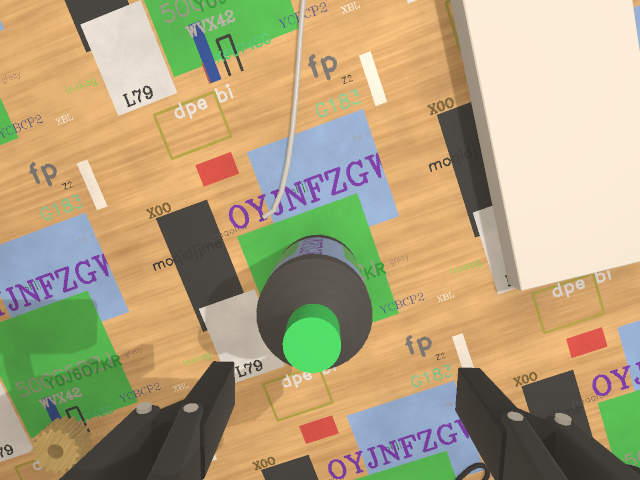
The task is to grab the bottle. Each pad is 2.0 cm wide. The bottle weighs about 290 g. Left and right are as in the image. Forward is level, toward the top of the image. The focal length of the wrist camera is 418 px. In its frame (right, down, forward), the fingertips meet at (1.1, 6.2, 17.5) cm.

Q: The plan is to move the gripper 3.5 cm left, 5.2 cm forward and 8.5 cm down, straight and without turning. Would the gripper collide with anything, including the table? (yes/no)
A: no

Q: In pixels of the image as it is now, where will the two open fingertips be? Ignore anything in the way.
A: (205, 234) and (359, 238)

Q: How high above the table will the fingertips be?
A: 8.6 cm
